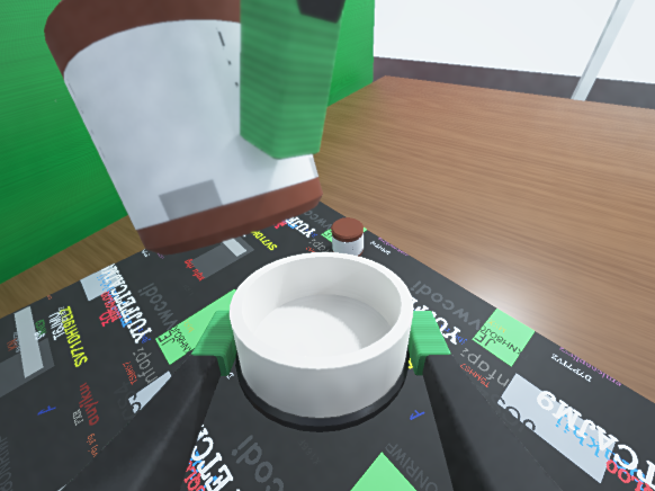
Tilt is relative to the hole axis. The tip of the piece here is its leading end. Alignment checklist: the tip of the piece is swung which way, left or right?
right
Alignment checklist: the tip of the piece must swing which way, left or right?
left
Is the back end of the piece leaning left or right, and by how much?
Left, 13°
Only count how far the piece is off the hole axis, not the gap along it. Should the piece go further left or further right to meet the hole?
right
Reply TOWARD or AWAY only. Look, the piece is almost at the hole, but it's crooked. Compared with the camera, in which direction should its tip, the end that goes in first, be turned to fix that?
AWAY
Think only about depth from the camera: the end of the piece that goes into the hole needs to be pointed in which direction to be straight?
Away from the camera
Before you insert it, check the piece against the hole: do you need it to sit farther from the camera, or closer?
Farther
